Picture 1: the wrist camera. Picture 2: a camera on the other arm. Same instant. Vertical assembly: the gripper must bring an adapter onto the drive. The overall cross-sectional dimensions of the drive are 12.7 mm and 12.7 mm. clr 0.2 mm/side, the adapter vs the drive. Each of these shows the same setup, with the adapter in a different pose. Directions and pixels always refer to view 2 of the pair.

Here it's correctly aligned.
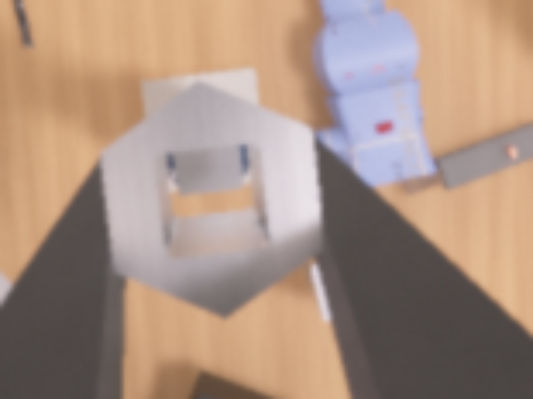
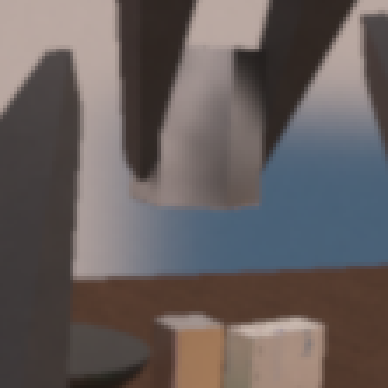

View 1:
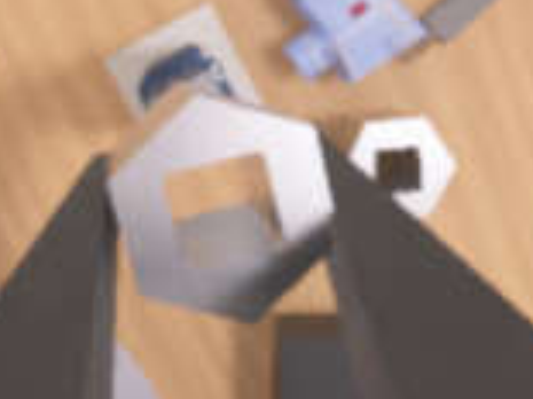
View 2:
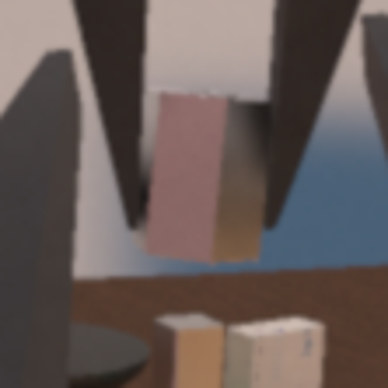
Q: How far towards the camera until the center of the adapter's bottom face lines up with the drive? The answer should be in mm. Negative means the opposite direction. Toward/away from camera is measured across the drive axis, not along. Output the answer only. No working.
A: -7.1
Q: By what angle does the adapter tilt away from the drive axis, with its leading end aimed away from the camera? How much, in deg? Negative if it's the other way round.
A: 0
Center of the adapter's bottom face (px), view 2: (194, 251)
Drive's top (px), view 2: (189, 322)
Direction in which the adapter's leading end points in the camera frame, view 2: [-0.10, 0.99, 0.03]
